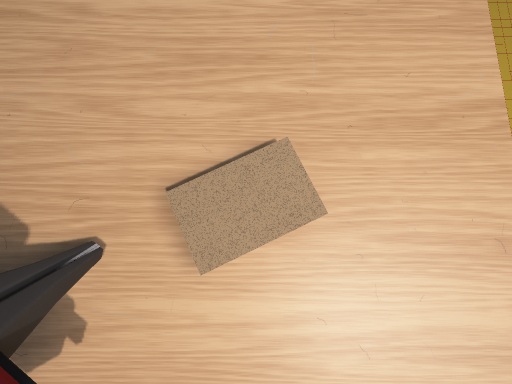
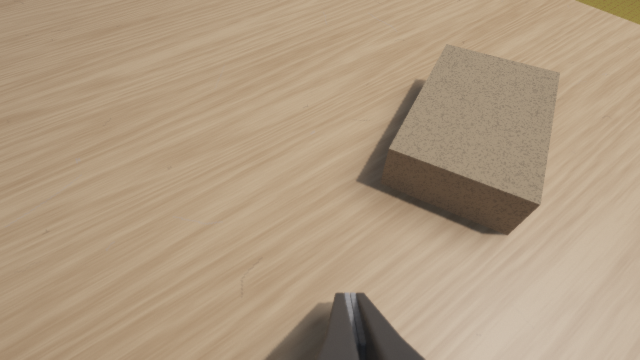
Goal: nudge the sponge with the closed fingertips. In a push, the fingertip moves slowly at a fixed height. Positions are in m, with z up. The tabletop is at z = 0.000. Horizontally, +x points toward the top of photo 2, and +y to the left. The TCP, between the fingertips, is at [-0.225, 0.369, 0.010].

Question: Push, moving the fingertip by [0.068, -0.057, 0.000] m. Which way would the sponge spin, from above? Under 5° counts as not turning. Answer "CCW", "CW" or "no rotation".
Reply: no rotation

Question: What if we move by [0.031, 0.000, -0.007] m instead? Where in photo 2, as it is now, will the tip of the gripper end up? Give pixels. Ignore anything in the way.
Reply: [344, 239]

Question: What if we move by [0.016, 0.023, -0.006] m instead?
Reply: [293, 269]

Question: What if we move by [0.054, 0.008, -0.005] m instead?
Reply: [325, 194]
